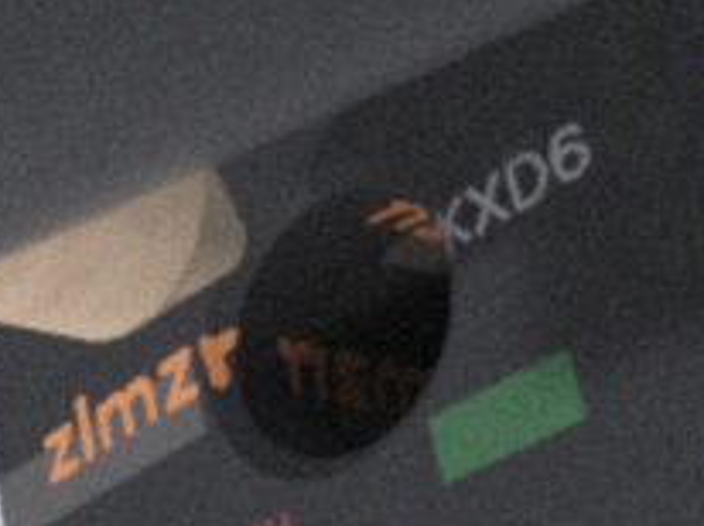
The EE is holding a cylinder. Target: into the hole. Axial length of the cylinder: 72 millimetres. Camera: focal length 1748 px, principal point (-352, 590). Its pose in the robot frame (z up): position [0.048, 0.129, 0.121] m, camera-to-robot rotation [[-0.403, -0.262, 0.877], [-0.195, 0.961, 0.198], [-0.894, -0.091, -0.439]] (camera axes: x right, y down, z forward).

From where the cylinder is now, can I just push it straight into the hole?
No. Shift the cylinder 3.4 mm down in the image and 3.4 mm toward the camera. Then push it straight in.

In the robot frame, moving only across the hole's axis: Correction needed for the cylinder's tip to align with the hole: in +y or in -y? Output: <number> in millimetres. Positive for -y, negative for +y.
-3.6

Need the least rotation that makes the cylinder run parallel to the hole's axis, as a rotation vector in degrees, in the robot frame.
[0, 0, 0]

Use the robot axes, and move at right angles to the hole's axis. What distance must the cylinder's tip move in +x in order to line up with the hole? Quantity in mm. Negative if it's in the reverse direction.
-3.3

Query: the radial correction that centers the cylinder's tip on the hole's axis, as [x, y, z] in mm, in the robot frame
[-3.3, 3.6, 0.0]

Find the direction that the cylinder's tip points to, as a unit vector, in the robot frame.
[0.01, 0.00, -1.00]
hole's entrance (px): (319, 320)
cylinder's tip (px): (224, 245)
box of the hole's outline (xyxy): [219, 183, 434, 456]
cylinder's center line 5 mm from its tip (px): (167, 232)
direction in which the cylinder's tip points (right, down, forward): [0.89, 0.09, 0.44]
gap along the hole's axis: 6.8 mm
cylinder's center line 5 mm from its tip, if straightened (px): (167, 232)
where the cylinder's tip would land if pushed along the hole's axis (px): (298, 263)
